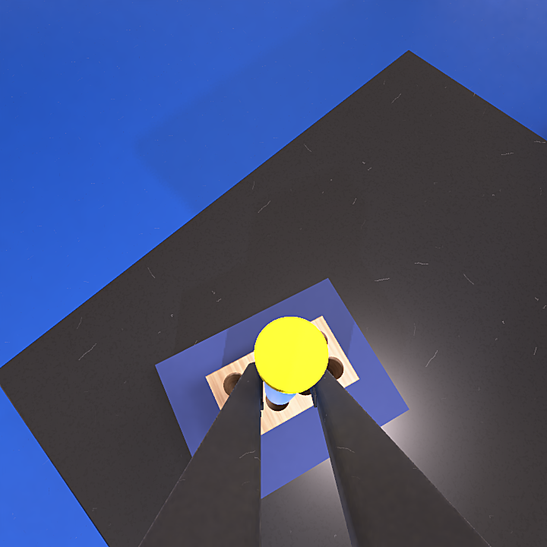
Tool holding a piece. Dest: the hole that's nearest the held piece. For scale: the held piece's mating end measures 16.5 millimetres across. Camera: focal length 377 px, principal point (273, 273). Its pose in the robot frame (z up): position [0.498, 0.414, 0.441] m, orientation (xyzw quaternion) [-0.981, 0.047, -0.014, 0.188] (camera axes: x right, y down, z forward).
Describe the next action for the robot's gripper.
It's lined up and straight, so push it straight in.
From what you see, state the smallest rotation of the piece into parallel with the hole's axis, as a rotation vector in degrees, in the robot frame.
[0, 0, 0]
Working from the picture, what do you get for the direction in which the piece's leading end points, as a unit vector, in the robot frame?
[0.00, 0.00, -1.00]
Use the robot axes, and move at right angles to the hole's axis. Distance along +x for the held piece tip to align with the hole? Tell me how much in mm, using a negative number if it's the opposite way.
0
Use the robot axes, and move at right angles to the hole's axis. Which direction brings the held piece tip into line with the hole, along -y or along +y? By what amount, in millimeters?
0 mm
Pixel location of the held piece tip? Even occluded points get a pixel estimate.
(279, 388)
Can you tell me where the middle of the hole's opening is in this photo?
(277, 398)
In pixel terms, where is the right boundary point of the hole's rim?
(289, 398)
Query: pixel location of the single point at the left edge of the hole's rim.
(265, 398)
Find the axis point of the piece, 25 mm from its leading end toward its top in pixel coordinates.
(281, 384)
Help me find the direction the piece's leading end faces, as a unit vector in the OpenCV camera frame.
[-0.01, 0.37, 0.93]
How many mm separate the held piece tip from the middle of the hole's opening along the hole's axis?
Unclear when looking along the axis: roughly 77 to 108 mm. A side view would help.
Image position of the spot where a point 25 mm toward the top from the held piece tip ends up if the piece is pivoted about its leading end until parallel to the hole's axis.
(281, 384)
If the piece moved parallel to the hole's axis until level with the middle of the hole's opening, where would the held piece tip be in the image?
(277, 398)
